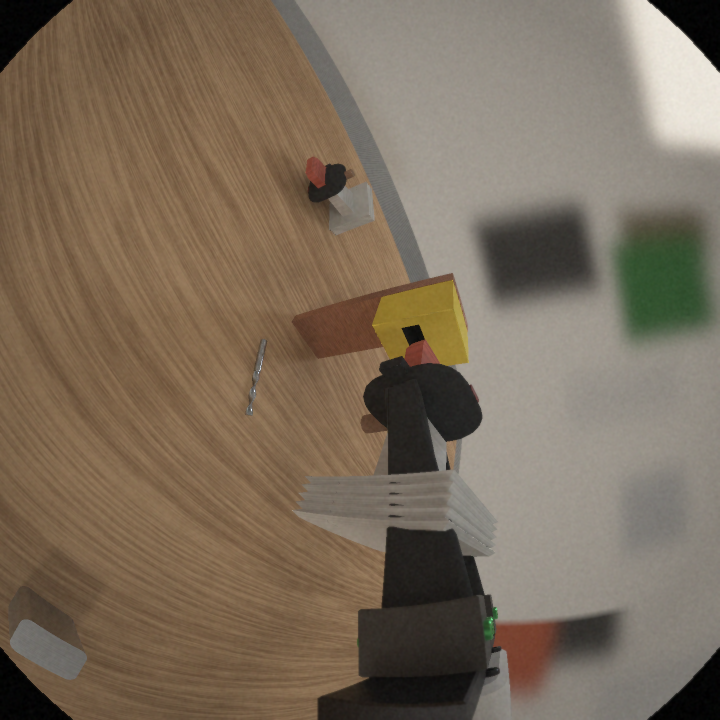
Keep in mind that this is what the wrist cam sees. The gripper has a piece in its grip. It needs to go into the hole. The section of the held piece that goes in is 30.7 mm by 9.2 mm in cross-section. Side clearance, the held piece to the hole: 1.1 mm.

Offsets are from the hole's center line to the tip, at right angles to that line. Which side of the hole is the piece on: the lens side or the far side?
the lens side

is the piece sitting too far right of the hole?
yes

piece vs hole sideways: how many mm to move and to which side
7 mm, left

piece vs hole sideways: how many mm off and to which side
7 mm, right

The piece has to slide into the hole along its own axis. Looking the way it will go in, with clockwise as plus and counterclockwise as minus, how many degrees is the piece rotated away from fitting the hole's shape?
-9°

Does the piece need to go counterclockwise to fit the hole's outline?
No

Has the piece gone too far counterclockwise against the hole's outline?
Yes

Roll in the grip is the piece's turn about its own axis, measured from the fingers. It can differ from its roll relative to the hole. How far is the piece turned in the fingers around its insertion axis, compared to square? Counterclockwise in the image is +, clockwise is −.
9°
